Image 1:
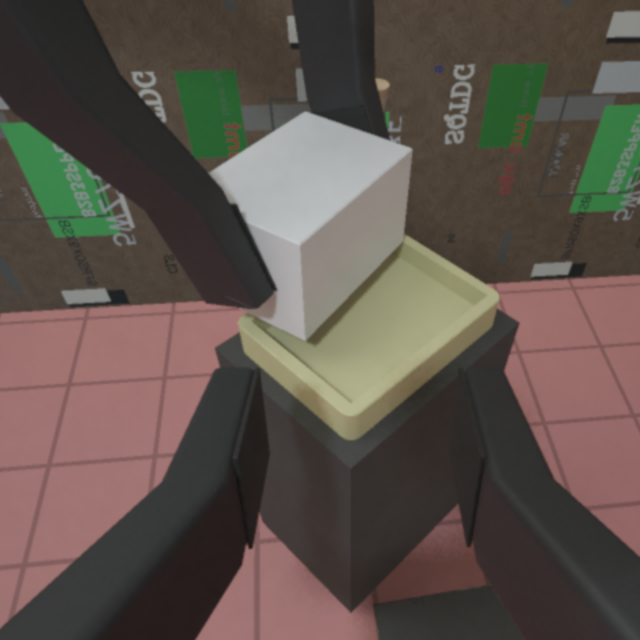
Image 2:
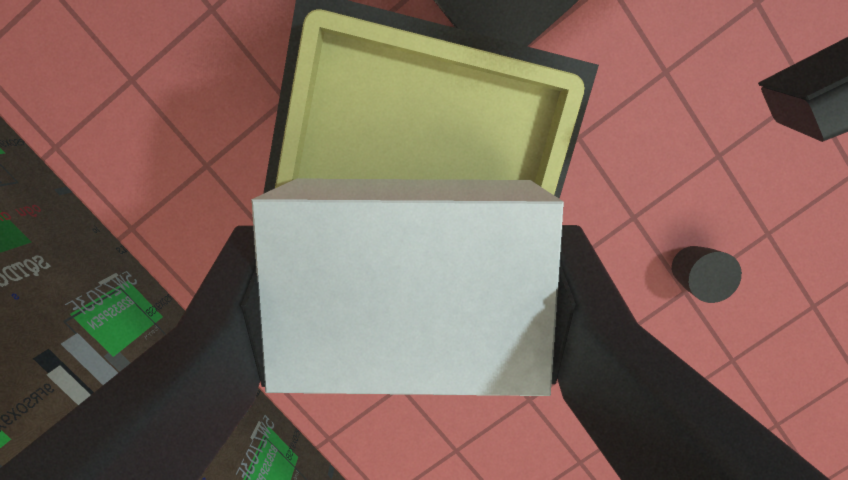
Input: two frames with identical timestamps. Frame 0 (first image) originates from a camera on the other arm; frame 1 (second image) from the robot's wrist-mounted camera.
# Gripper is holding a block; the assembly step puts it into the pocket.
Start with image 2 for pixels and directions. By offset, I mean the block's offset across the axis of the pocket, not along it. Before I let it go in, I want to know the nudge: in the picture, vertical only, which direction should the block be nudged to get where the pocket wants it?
Up

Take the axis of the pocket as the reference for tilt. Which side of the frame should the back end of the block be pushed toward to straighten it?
Right

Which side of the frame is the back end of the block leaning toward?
Left

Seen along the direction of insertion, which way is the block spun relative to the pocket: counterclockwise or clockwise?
It's spun counterclockwise.

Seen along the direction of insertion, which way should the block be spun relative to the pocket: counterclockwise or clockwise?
It should be spun clockwise.

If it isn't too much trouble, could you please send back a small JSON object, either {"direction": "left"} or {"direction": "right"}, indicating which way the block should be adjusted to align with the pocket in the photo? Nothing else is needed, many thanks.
{"direction": "right"}

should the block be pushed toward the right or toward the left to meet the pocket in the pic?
toward the right
